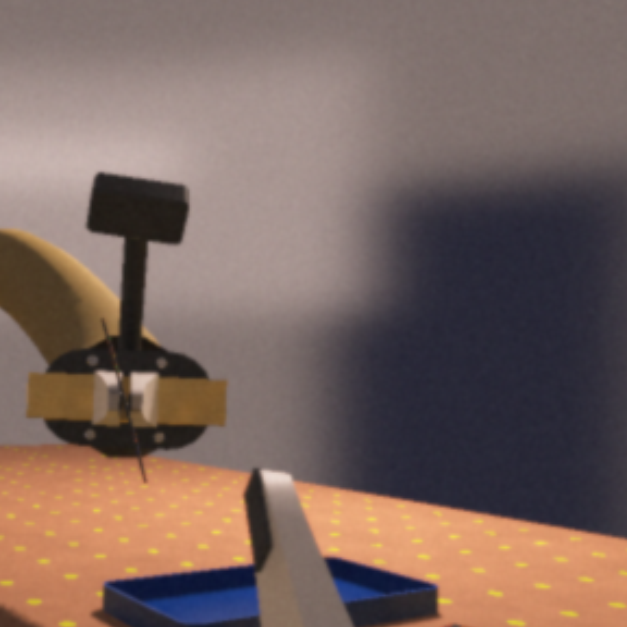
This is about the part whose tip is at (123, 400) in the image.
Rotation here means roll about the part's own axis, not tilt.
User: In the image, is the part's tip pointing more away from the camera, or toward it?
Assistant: toward
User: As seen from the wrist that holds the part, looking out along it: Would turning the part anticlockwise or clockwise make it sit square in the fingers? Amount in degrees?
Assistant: anticlockwise, 17°
